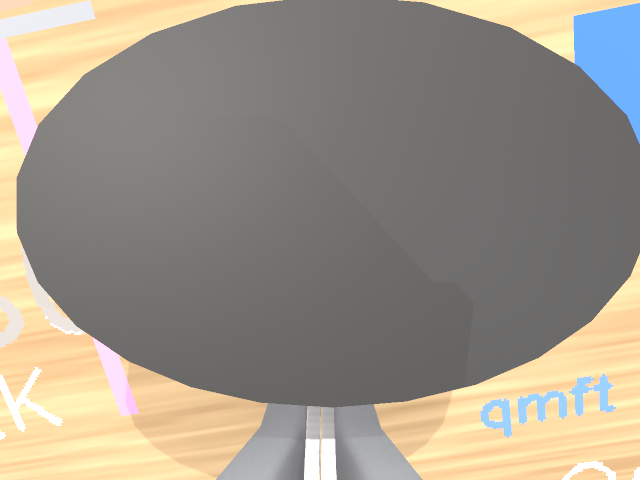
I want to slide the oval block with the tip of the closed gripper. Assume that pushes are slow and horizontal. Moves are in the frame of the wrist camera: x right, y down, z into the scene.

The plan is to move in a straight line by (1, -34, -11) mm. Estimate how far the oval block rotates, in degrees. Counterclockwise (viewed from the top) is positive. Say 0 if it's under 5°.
0

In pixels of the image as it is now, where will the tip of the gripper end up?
(325, 240)

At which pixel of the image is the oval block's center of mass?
(329, 190)

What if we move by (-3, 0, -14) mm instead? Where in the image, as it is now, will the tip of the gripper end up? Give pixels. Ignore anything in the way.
(304, 429)

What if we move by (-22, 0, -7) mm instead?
(206, 417)

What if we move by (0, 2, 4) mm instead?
(320, 405)

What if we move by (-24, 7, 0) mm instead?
(206, 437)
